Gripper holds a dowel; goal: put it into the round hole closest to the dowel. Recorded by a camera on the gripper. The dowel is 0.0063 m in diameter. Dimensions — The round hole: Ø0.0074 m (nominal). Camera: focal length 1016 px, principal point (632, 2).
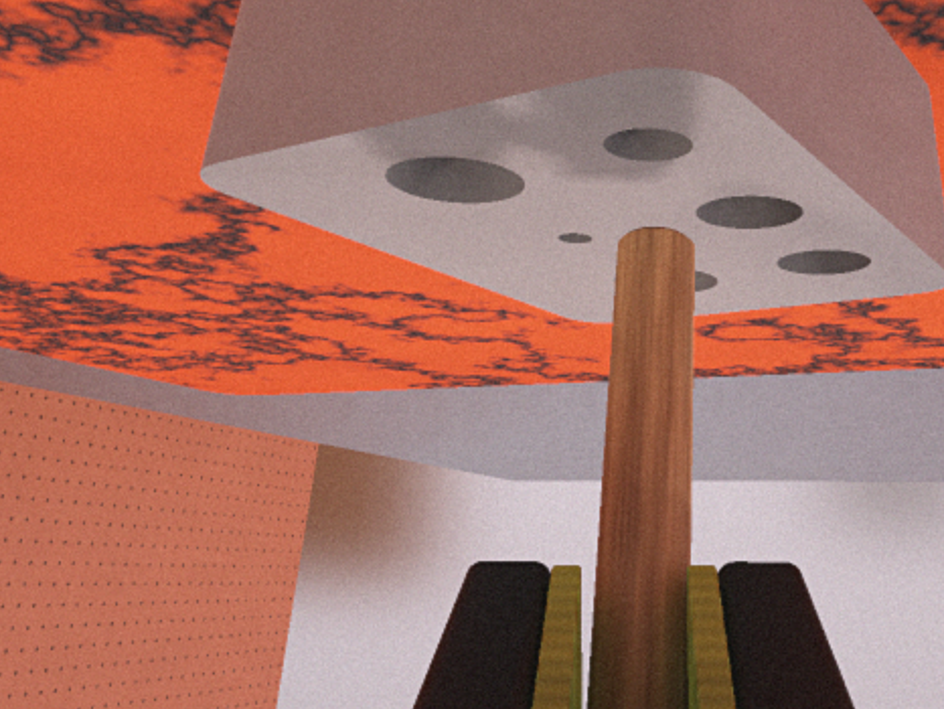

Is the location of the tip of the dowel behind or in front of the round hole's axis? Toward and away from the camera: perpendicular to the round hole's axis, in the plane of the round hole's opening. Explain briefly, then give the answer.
Tip at (656, 242), round hole at (648, 145)
Gap along the axis ≈ 7.3 mm
Pushed straight in, it lands at (657, 158)
Its miss has a component of 12.5 px away from the viewer
Scale that way ≈ 4.3 px/mm
Offset = 12.5 / 4.3 = 2.9 mm
Final answer: behind
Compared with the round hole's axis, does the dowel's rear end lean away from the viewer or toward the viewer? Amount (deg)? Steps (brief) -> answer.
If it were straight, the dowel would be seen about 74° from end-on
It's seen about 63° from end-on
Its rear end leans 74 - 63 = 11° toward the viewer, so its tip points away from the viewer
Final answer: toward, 11°
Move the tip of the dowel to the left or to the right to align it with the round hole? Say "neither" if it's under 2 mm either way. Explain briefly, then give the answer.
Tip at (656, 242), round hole at (648, 145)
Gap along the axis ≈ 7.3 mm
Pushed straight in, it lands at (657, 158)
Its miss has a component of 9.8 px to the right
Scale that way ≈ 11.96 px/mm
Offset = 9.8 / 11.96 = 0.8 mm
Final answer: neither
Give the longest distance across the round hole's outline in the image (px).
90 px
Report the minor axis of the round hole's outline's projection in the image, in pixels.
33 px
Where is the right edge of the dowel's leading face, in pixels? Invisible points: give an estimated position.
(690, 244)
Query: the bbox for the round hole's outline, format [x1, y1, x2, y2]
[603, 128, 693, 161]
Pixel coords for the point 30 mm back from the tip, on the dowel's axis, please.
(638, 682)
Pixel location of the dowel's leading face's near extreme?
(657, 226)
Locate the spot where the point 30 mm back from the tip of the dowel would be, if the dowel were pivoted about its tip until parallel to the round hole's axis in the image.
(651, 684)
